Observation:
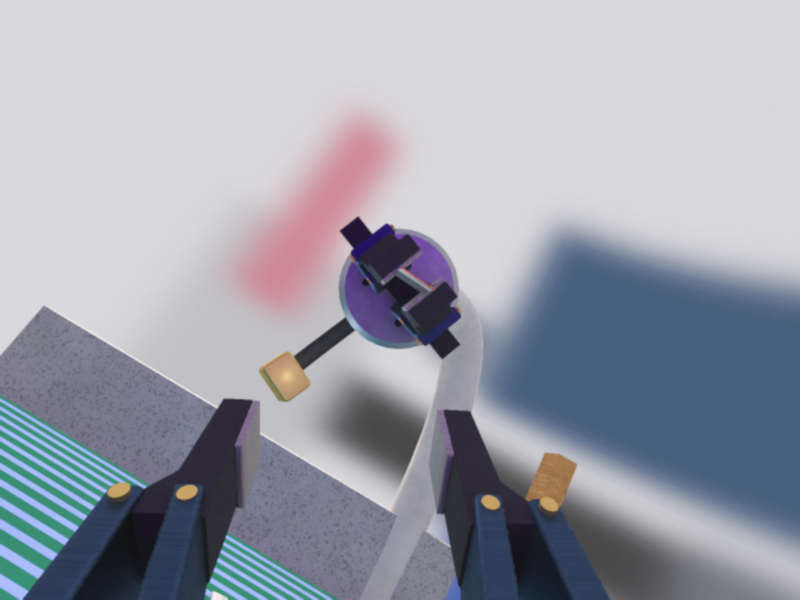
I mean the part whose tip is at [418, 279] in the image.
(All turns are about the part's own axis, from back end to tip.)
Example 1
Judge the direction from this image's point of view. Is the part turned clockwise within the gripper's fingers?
no
